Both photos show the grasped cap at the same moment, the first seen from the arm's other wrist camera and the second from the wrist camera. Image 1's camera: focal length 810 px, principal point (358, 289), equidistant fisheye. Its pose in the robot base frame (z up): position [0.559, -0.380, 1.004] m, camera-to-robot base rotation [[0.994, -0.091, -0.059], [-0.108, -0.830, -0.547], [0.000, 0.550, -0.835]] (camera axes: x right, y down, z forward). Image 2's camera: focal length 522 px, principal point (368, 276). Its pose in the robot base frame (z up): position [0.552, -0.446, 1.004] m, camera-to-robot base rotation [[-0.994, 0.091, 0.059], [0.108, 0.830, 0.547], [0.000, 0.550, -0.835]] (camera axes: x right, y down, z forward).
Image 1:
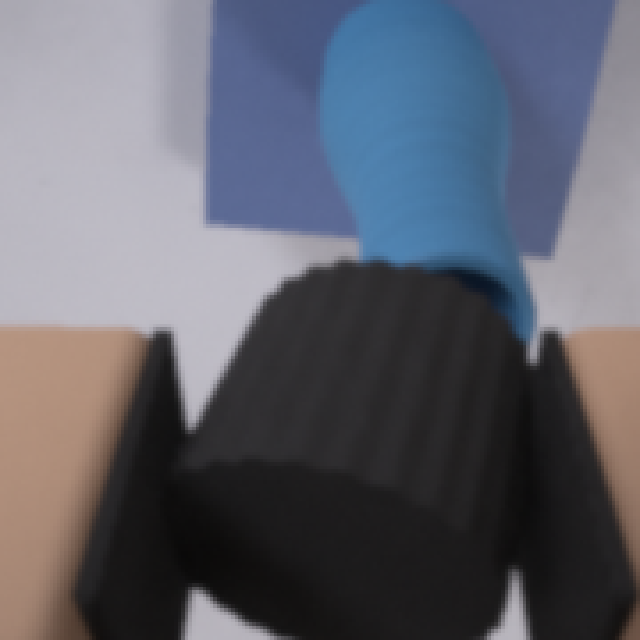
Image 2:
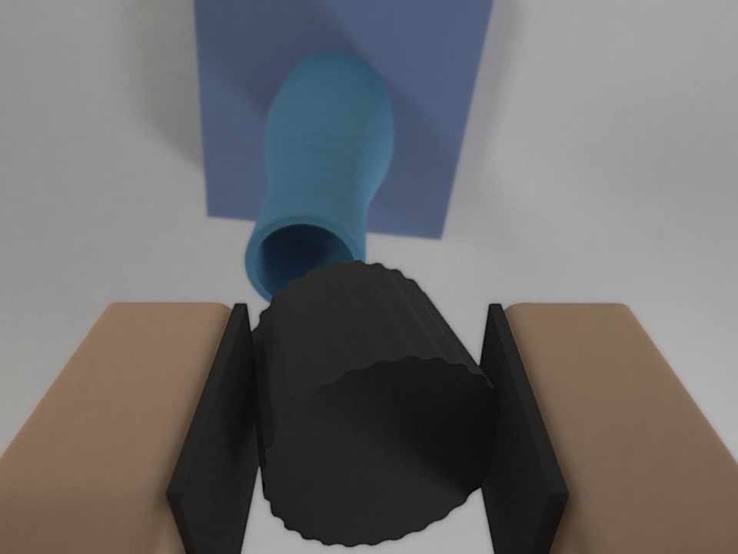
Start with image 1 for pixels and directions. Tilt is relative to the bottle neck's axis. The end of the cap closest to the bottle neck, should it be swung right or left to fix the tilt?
It should be swung left.

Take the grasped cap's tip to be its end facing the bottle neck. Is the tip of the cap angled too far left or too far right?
Too far right

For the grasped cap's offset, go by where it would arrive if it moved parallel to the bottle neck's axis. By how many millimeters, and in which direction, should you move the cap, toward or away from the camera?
4 mm away from the camera

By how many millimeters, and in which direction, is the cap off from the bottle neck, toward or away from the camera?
4 mm toward the camera

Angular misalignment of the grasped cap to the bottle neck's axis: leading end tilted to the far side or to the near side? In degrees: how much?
3° to the near side
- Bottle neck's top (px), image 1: (449, 329)
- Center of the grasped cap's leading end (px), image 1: (390, 380)
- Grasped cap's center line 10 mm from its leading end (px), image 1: (348, 505)
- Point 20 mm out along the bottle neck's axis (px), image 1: (480, 539)
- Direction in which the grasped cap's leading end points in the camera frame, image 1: [0.25, -0.61, 0.75]
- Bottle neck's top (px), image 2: (305, 268)
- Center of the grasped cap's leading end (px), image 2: (346, 347)
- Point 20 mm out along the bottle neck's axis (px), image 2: (279, 405)
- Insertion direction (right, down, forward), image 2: [0.00, -0.55, 0.84]
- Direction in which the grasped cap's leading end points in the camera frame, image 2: [-0.26, -0.45, 0.85]
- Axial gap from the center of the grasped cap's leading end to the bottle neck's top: 10 mm
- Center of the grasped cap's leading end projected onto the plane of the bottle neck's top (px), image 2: (349, 291)
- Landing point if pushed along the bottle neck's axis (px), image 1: (385, 295)
